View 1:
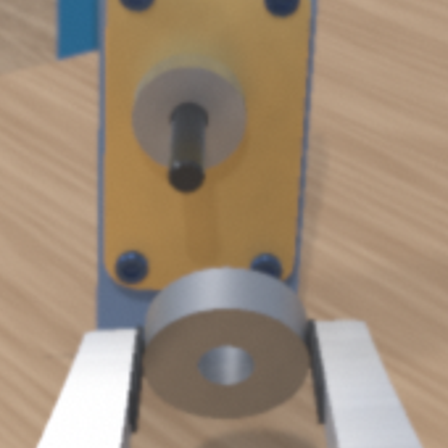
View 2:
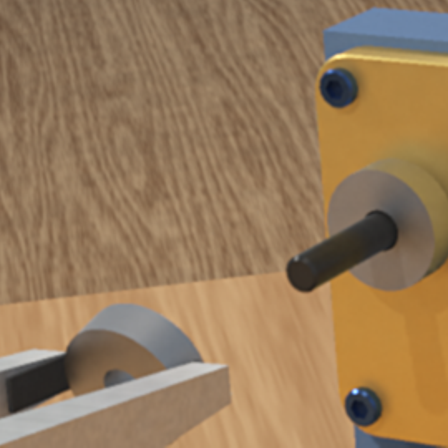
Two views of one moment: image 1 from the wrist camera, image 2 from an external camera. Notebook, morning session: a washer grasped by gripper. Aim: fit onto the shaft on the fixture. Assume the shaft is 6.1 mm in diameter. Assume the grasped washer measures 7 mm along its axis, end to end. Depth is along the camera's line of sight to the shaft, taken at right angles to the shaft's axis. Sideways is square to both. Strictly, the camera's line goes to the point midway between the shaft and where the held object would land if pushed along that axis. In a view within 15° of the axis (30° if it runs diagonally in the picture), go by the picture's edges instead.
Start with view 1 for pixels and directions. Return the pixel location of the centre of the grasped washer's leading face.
(227,323)

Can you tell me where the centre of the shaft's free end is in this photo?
(186,178)

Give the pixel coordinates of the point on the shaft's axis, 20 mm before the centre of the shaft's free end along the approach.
(183,238)

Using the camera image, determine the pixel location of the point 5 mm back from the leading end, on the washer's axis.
(226,354)

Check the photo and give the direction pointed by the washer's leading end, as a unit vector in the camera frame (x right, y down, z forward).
[-0.05, -0.58, 0.82]

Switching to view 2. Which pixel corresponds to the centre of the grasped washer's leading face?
(151,362)

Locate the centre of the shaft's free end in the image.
(299,275)

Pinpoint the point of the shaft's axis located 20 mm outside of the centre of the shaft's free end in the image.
(227,316)

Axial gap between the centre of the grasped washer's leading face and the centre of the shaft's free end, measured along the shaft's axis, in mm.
47.6 mm

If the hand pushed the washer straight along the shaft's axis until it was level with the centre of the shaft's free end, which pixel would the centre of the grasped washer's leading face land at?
(331,260)

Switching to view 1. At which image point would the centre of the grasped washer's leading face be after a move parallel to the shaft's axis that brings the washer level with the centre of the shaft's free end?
(224,161)

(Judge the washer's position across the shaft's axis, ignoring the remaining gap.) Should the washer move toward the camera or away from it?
away

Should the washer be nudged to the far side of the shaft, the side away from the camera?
Yes

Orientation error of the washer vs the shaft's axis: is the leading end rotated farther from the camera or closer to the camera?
closer

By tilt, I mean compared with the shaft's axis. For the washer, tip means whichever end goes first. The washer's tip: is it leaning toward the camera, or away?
toward

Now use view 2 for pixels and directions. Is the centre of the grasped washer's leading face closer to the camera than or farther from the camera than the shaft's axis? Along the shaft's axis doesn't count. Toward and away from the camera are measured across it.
closer

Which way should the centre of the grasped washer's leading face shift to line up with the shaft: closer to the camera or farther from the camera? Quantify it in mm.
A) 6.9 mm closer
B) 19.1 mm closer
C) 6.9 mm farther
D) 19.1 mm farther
C
